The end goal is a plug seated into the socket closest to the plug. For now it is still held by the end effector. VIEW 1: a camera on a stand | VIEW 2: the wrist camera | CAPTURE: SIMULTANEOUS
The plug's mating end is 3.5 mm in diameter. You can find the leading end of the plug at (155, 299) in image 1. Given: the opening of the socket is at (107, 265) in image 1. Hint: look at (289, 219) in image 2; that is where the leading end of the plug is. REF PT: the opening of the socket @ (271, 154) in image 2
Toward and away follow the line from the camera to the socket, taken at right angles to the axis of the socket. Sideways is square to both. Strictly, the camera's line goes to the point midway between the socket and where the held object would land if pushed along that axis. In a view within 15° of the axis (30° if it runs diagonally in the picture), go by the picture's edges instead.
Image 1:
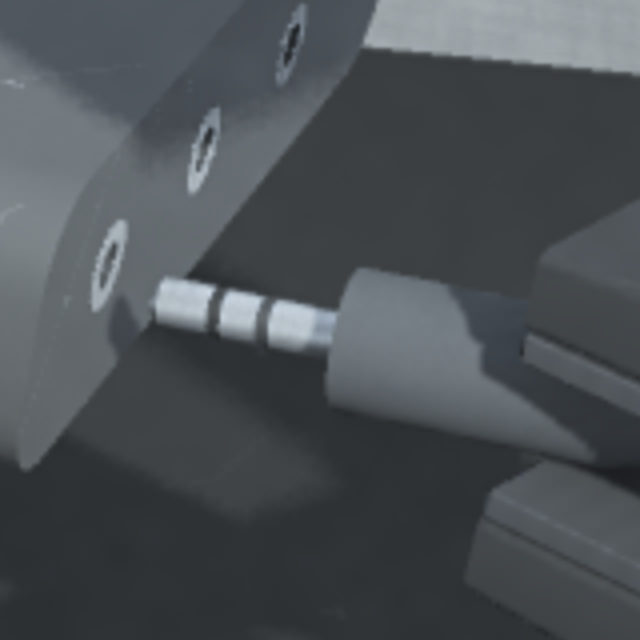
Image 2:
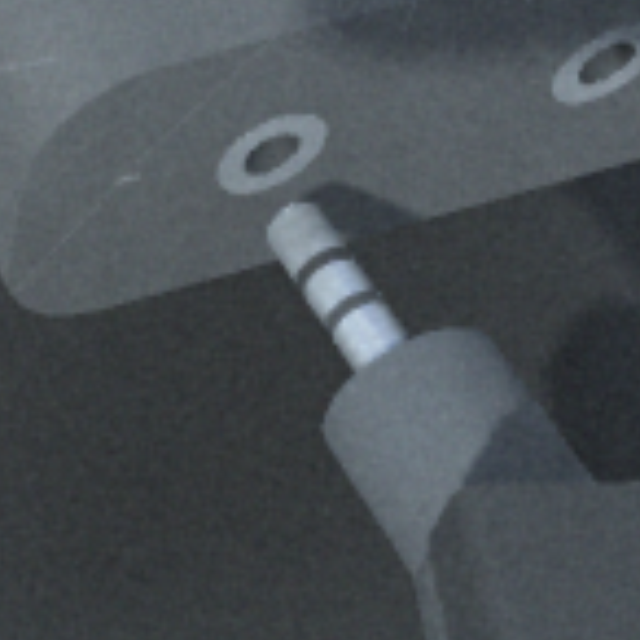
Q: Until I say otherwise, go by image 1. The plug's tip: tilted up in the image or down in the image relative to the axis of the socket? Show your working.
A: Tip at (155, 299)
20 mm back along its center line: (433, 356)
If it were straight, that would be at (428, 384)
The difference has a component of 27.3 px up in the image
At about 14.25 px/mm, that's 27.3 / 14.25 = 1.9 mm
Its back end leans asin(1.9 / 20) = 5° that way, so its tip points down in the image
Final answer: Down
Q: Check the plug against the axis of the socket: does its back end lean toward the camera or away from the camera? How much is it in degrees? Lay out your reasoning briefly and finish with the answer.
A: Tip at (155, 299)
20 mm back along its center line: (433, 356)
If it were straight, that would be at (428, 384)
The difference has a component of 2.3 px toward the camera
At about 2.22 px/mm, that's 2.3 / 2.22 = 1.0 mm
Its back end leans asin(1.0 / 20) = 3° that way, so its tip points away from the camera
Final answer: Toward, 3 deg
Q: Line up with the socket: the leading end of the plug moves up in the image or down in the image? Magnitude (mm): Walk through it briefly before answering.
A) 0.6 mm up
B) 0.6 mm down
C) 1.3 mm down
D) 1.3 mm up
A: Tip at (155, 299), socket at (107, 265)
Gap along the axis ≈ 4.0 mm
Pushed straight in, it lands at (102, 282)
Its miss has a component of 17.9 px down in the image
Scale that way ≈ 13.82 px/mm
Offset = 17.9 / 13.82 = 1.3 mm
Final answer: D
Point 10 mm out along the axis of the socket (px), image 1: (241, 306)
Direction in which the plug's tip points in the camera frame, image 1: [-0.87, -0.17, 0.46]
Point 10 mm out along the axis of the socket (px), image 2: (349, 283)
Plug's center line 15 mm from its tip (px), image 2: (418, 406)
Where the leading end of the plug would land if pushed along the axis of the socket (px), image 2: (259, 168)
